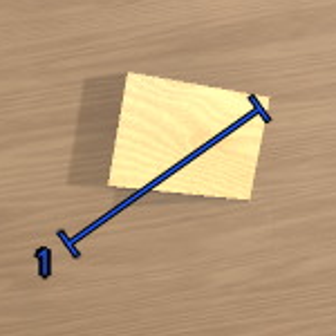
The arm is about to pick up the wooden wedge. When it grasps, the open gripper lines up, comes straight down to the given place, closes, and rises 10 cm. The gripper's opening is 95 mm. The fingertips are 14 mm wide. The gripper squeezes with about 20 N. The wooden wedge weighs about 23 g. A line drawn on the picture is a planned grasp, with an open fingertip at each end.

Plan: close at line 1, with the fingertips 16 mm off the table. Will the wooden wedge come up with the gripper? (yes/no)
no
